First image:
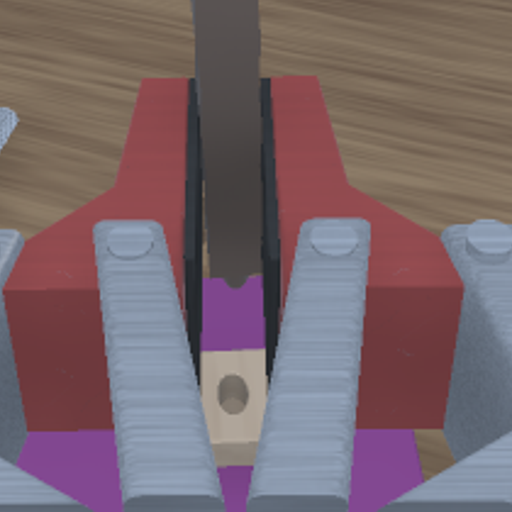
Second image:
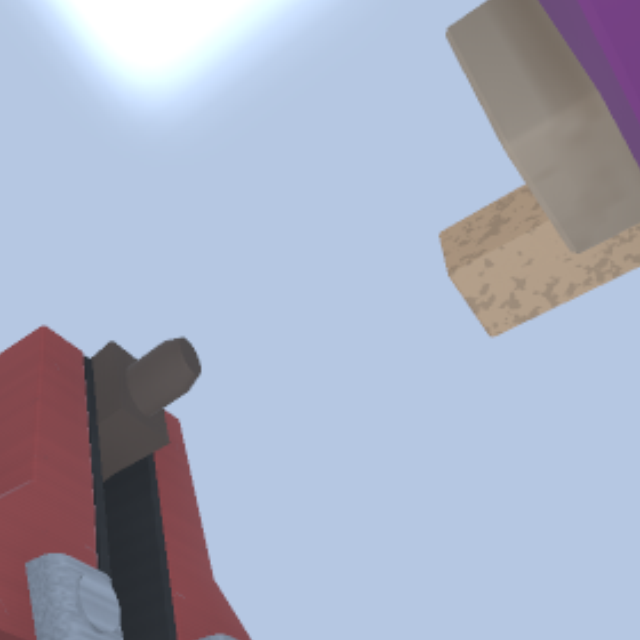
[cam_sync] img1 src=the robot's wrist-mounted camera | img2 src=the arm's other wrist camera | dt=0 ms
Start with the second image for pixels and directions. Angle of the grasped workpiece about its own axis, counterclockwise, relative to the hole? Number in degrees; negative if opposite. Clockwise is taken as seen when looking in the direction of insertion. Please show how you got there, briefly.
Across its tip, its midline runs from (180, 347) to (200, 364)
Matched to the hole, that would run from (180, 348) to (200, 363)
So it's rolled about 2° counterclockwise
So: 2
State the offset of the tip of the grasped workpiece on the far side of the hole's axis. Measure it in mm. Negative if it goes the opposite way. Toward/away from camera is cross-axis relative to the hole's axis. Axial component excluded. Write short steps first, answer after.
The second image: tip at (190, 356), hole at (507, 142)
The first image: tip at (234, 274), hole at (233, 393)
Let g be the gap along the axis, d the offset away from the second image's camera, and s the offset downward in the second image
s ≈ 2.0 mm
In the second image it looks 29.5 mm out along the axis: 1.0 g - 0.04 d = 29.5
In the first image it looks 0.5 mm across the axis (right is positive): -0.71 d - 0.71 s = 0.5
Solving: g = 29.4 mm, d = -2.7 mm
So: -2.7
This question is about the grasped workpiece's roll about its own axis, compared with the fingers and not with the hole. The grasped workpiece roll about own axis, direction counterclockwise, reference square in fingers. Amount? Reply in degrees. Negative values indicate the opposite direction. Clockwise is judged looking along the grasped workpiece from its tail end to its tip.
5
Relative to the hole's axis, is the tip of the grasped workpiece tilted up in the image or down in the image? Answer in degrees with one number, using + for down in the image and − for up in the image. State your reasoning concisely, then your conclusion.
Tip at (190, 356)
10 mm back along its center line: (108, 412)
If it were straight, that would be at (106, 404)
The difference has a component of 8.2 px down in the image
At about 10.32 px/mm, that's 8.2 / 10.32 = 0.8 mm
Its tail end leans asin(0.8 / 10) = 5° that way, so its tip points up in the image
So: -5
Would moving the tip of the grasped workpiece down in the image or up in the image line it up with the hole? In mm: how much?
2.0 mm up
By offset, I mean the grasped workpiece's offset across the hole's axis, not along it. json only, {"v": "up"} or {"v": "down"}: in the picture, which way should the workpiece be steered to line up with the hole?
{"v": "up"}
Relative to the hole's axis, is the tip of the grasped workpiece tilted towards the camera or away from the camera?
Away
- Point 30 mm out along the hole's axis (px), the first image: (230, 252)
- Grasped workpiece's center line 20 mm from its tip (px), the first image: (230, 173)
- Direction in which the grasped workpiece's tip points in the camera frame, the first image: [0.04, 0.78, 0.63]
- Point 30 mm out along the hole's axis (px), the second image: (183, 335)
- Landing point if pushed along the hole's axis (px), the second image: (519, 165)
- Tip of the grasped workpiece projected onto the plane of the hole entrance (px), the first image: (236, 412)
